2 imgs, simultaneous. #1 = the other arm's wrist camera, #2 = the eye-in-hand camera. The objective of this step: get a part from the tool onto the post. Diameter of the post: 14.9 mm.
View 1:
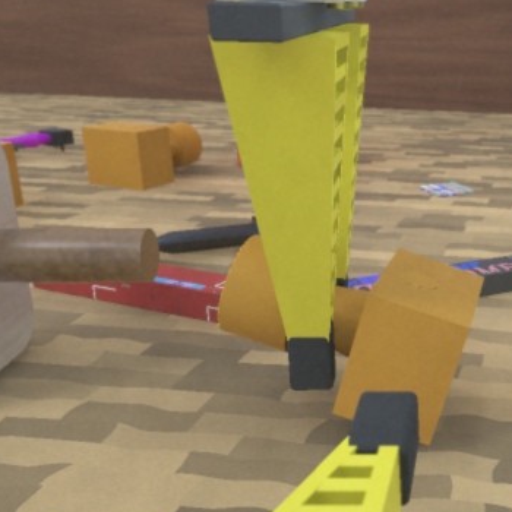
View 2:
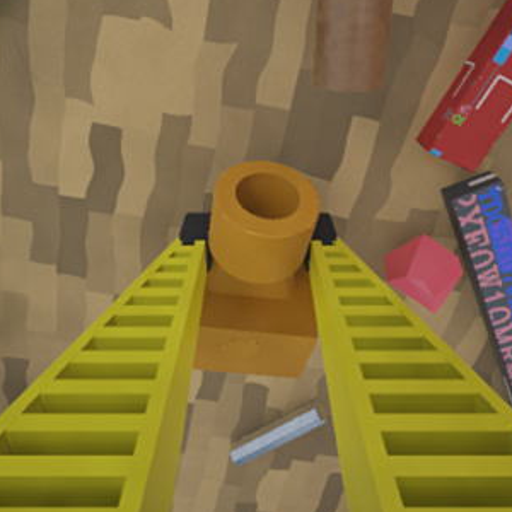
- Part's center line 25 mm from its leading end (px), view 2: [253, 258]

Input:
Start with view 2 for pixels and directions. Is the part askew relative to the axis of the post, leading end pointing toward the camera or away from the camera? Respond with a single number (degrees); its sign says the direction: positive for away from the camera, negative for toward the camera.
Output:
-16

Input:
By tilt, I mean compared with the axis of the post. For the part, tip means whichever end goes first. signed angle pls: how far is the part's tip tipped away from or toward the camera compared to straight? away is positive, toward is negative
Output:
-16°
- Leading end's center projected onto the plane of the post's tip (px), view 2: [269, 82]
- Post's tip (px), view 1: [150, 255]
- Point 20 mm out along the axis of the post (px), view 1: [225, 255]
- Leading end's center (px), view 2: [268, 194]
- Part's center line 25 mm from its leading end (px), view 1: [332, 313]
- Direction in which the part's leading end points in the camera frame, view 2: [0.15, -0.77, -0.62]
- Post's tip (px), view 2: [347, 84]
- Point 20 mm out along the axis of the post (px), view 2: [340, 169]

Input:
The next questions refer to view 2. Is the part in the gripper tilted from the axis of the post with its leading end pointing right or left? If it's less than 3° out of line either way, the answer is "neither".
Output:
Right
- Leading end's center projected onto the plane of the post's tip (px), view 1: [129, 282]
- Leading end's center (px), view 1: [239, 282]
